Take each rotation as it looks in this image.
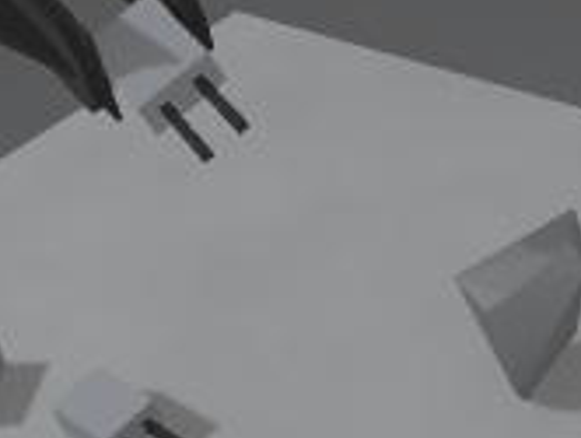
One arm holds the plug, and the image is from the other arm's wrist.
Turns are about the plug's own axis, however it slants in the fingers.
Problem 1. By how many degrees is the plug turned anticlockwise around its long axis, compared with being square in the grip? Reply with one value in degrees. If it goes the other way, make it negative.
+16
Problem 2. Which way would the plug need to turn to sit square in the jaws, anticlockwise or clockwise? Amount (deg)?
clockwise, 16°
